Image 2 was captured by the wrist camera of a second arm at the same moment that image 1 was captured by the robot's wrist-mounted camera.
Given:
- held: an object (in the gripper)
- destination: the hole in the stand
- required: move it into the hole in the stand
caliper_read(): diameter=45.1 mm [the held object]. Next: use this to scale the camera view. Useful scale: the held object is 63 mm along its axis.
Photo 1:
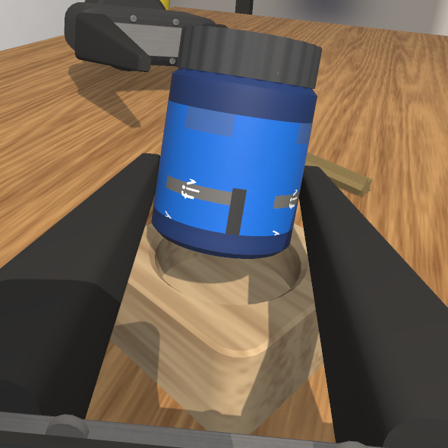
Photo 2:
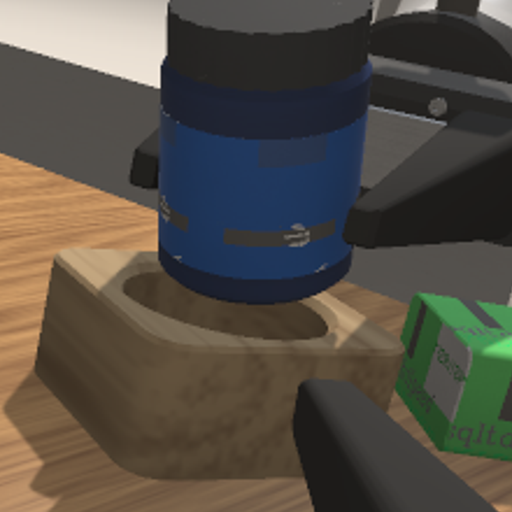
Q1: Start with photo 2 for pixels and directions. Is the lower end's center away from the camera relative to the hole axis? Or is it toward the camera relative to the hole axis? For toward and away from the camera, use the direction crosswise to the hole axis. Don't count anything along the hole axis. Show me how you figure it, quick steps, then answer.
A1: Photo 2: lower end at (252, 261), hole at (225, 297)
Photo 1: lower end at (219, 234), hole at (228, 251)
Let g be the gap along the axis, d the offset away from photo 2's camera, and s the offset to the right in photo 2
s ≈ 4.3 mm
In photo 2 it looks 9.7 mm out along the axis: 0.96 g + 0.29 d = 9.7
In photo 1 it looks 5.2 mm out along the axis: 0.82 g - 0.54 d - 0.16 s = 5.2
Solving: g = 9.2 mm, d = 3.0 mm
So: away
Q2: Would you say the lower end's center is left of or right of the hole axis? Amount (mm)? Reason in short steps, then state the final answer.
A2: Lower end at (252, 261), hole at (225, 297)
Gap along the axis ≈ 9.2 mm
Pushed straight in, it lands at (244, 298)
Its miss has a component of 18.1 px right
Scale that way ≈ 4.23 px/mm
Offset = 18.1 / 4.23 = 4.3 mm
So: 4.3 mm right
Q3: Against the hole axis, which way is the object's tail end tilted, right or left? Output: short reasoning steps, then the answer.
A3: Lower end at (252, 261)
50 mm back along its center line: (265, 59)
If it were straight, that would be at (303, 51)
The difference has a component of 34.6 px left
At about 4.6 px/mm, that's 34.6 / 4.6 = 7.5 mm
Its tail end leans asin(7.5 / 50) = 9° that way, so its lower end points right
So: left
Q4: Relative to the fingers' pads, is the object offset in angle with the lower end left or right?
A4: right
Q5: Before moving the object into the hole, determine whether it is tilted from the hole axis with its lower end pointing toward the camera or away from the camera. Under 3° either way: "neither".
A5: away
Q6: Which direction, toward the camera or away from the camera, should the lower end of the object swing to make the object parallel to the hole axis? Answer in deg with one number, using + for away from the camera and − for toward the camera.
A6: -13
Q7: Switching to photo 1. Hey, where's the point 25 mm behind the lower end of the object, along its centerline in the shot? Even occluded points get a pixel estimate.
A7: (232, 159)
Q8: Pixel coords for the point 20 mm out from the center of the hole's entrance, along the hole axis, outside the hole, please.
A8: (232, 199)
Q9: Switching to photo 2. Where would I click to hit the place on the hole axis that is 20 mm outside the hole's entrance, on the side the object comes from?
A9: (244, 217)
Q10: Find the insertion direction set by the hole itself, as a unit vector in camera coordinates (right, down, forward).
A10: [-0.15, 0.92, 0.36]
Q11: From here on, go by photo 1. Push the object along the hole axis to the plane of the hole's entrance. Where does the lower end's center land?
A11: (218, 258)
